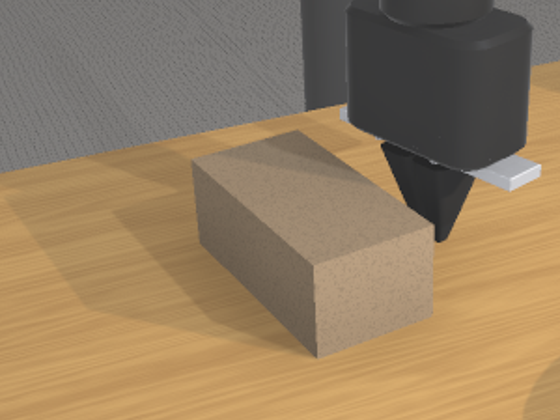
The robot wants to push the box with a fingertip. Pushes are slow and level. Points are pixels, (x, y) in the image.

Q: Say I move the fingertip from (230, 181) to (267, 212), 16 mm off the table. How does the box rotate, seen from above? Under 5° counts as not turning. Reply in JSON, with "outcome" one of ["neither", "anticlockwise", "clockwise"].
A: {"outcome": "neither"}
